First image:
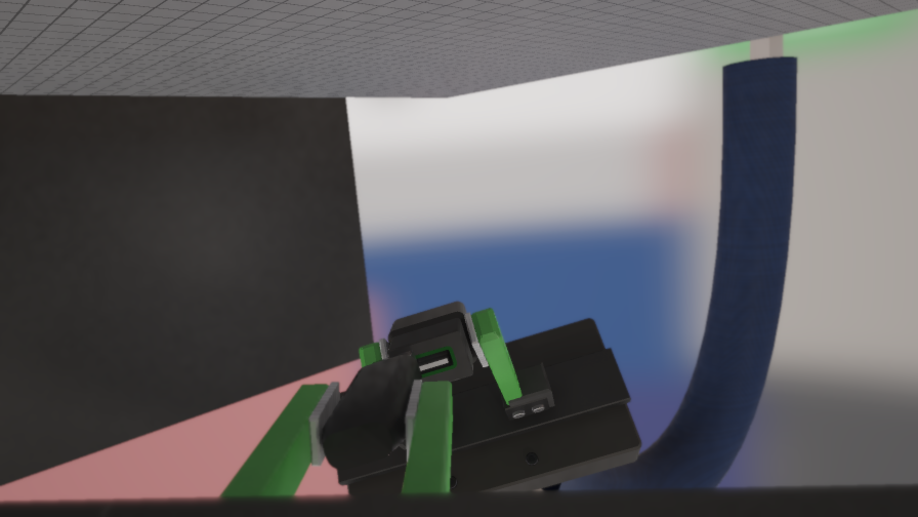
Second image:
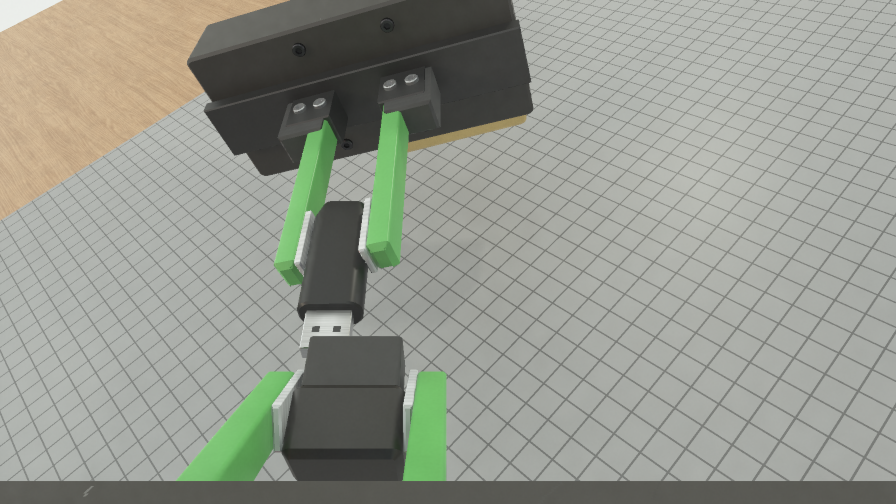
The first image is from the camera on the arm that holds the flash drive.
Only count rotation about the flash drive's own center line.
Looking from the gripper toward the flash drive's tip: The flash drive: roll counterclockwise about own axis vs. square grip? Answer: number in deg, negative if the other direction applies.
17
